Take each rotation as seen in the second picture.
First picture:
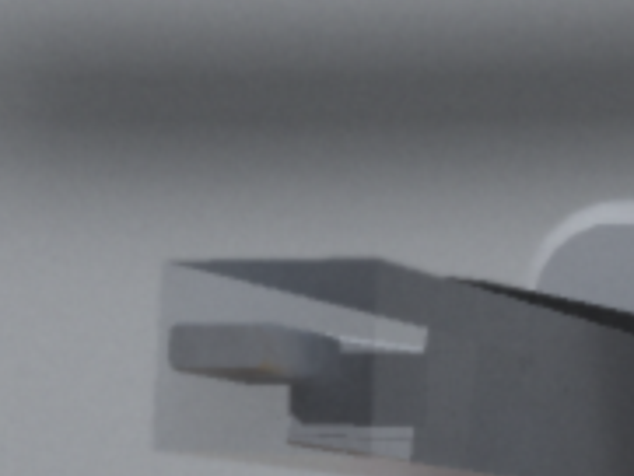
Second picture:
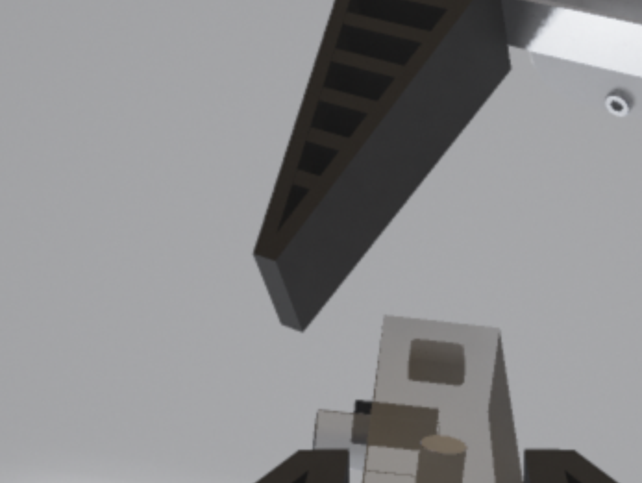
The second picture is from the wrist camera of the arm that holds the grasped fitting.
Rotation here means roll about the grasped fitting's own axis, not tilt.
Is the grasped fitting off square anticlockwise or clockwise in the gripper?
clockwise
